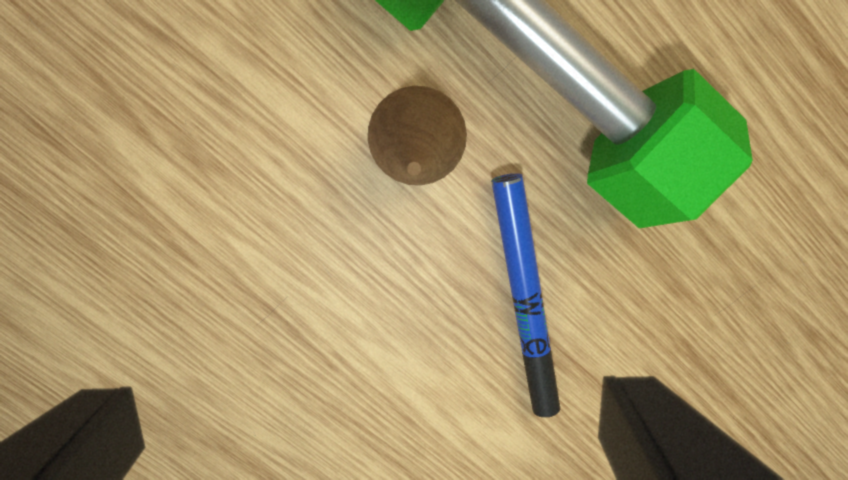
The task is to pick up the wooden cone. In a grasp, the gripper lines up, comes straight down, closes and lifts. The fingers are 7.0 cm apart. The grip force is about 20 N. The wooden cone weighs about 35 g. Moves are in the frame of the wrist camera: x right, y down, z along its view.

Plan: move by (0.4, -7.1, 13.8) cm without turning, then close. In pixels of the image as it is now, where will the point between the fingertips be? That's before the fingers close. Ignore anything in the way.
(412, 126)

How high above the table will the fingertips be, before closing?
6.1 cm

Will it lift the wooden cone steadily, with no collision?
No

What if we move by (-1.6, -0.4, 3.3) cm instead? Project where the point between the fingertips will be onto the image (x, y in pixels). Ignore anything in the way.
(306, 346)

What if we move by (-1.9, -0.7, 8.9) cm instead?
(336, 302)

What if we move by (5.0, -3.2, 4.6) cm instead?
(599, 216)

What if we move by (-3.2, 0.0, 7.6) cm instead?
(284, 330)

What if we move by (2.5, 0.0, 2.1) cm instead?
(510, 377)

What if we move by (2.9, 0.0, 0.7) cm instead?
(546, 397)

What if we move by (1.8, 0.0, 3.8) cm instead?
(469, 358)

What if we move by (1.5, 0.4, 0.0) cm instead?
(466, 440)
